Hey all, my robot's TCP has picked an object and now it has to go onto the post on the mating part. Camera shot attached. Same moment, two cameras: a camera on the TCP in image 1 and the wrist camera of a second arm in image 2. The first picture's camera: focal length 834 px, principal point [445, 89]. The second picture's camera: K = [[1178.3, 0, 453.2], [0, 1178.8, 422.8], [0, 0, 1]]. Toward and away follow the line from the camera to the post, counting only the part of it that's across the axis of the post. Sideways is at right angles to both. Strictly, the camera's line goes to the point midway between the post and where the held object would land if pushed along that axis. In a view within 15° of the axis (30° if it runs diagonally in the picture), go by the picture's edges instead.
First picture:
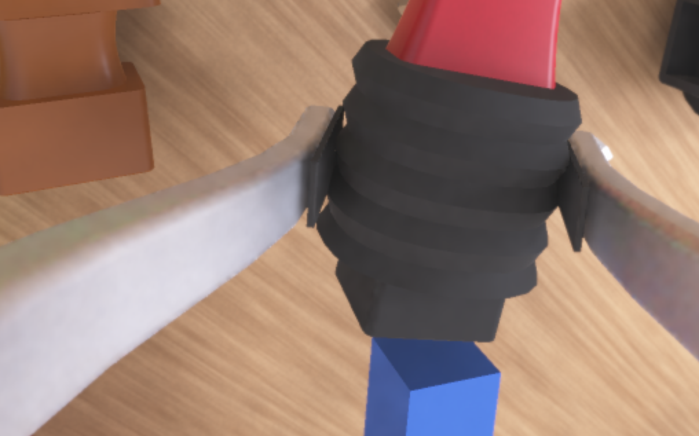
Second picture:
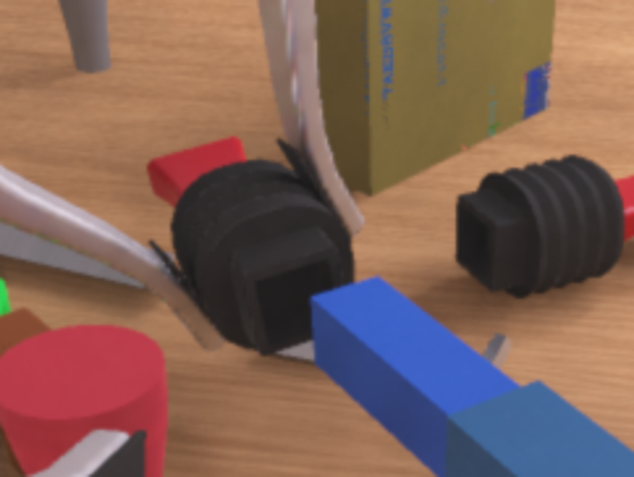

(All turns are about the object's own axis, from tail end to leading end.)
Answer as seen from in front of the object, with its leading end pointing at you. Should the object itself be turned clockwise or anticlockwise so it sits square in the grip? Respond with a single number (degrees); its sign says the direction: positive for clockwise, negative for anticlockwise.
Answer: -20

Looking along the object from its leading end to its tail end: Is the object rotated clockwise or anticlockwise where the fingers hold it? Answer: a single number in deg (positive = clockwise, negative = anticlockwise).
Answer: 20
